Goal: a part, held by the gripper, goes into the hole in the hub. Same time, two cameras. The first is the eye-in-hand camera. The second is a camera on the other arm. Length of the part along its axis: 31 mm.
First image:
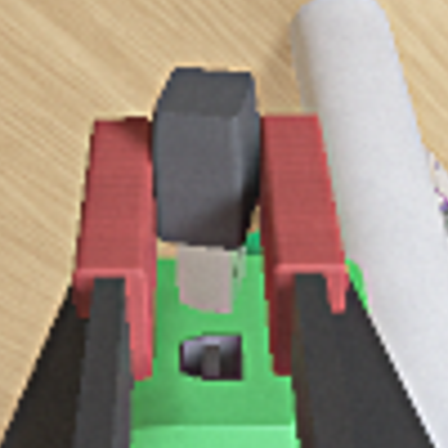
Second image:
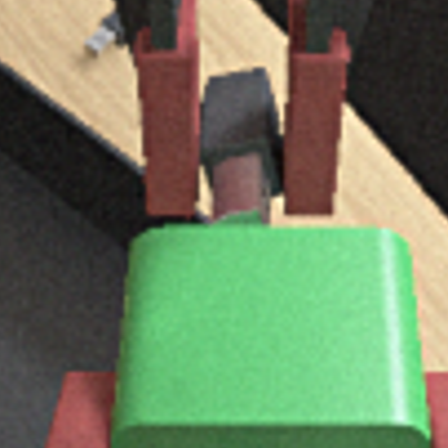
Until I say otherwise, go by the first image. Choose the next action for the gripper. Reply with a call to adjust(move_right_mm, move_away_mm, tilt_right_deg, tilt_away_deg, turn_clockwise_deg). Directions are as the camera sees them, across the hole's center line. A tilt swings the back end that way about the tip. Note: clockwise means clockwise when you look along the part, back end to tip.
adjust(-0.1, 0.0, 0, 0, -12)
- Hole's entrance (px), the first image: (211, 356)
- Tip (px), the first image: (210, 292)
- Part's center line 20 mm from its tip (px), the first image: (206, 166)
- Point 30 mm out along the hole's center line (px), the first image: (206, 178)
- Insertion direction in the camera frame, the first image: [0.01, 0.85, 0.53]
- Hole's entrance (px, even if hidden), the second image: (237, 294)
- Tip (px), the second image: (240, 233)
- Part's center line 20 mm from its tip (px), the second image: (242, 140)
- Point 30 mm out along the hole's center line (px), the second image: (241, 147)
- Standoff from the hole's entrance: 11.6 mm
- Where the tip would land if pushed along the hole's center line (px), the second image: (238, 294)
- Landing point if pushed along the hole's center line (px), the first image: (212, 356)
